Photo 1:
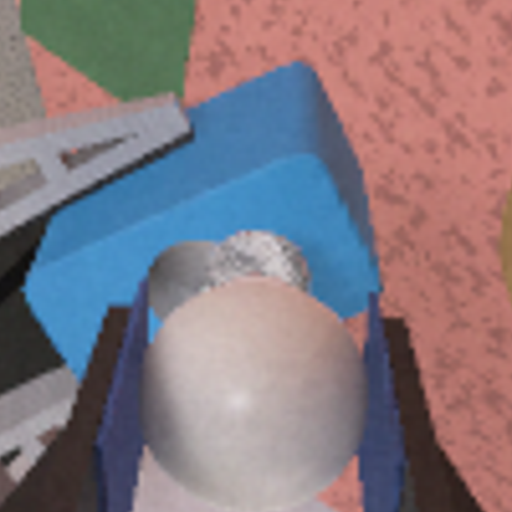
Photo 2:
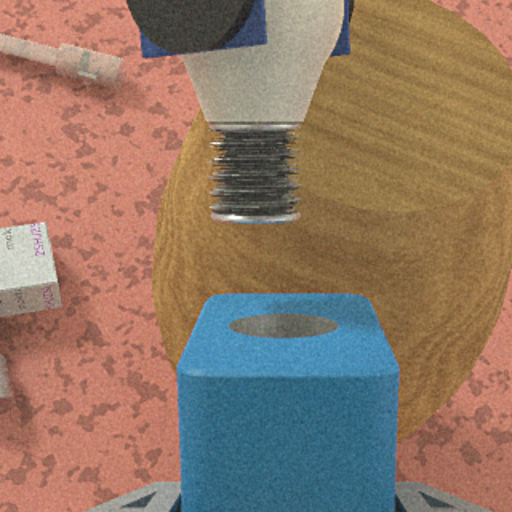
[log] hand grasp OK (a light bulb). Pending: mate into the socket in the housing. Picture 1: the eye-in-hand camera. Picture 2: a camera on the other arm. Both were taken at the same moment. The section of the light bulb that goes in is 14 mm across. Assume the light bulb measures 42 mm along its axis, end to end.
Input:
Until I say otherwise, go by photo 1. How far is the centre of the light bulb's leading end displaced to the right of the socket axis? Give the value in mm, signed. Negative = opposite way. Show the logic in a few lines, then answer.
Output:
Leading end at (257, 276), socket at (198, 288)
Gap along the axis ≈ 13.6 mm
Pushed straight in, it lands at (258, 233)
Its miss has a component of 55.1 px to the right
Scale that way ≈ 7.04 px/mm
Offset = 55.1 / 7.04 = 7.8 mm
Answer: +7.8
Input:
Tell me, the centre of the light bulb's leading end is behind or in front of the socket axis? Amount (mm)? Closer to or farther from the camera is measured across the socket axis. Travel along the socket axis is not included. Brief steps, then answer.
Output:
Photo 1: leading end at (257, 276), socket at (198, 288)
Photo 2: leading end at (255, 219), socket at (283, 325)
Let g be the gap along the axis, d the offset away from photo 1's camera, and s the offset to the right in photo 1
s ≈ 7.8 mm
In photo 1 it looks -2.6 mm out along the axis: 0.46 g + 0.89 d - 0.04 s = -2.6
In photo 2 it looks 15.8 mm out along the axis: 0.98 g - 0.11 d + 0.19 s = 15.8
Solving: g = 13.5 mm, d = -9.6 mm
Answer: In front, 9.6 mm
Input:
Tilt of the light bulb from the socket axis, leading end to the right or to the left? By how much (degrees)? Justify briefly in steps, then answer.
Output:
Leading end at (257, 276)
30 mm back along its center line: (253, 398)
If it were straight, that would be at (253, 398)
The difference has a component of 0.0 px to the left
At about 9.2 px/mm, that's 0.0 / 9.2 = 0.0 mm
Its tail end leans asin(0.0 / 30) = 0° that way
Answer: 0°
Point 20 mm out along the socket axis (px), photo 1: (189, 358)
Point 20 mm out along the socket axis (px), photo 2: (283, 180)
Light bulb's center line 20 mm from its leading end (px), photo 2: (254, 77)
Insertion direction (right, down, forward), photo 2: [0.00, 0.96, 0.28]
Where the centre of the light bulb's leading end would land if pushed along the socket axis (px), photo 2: (256, 308)
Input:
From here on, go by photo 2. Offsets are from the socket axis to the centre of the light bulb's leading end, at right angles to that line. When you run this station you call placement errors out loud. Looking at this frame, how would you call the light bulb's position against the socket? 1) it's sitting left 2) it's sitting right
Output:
1
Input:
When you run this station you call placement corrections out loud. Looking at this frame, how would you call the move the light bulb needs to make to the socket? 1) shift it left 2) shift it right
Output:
2
